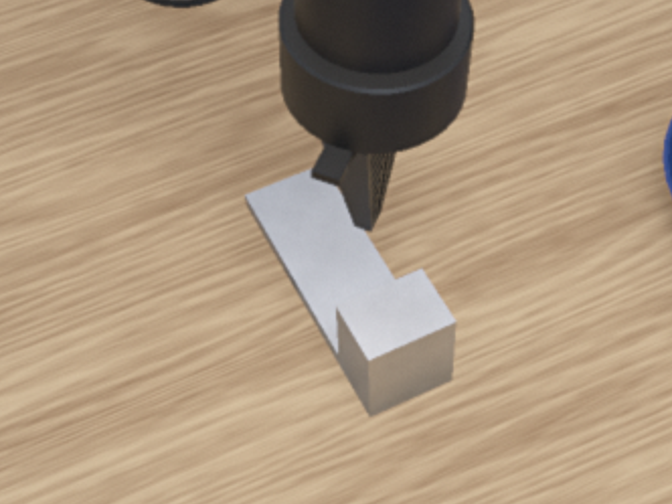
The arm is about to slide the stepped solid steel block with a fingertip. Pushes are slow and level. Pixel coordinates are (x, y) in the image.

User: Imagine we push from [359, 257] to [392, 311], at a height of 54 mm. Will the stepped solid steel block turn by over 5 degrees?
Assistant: No.
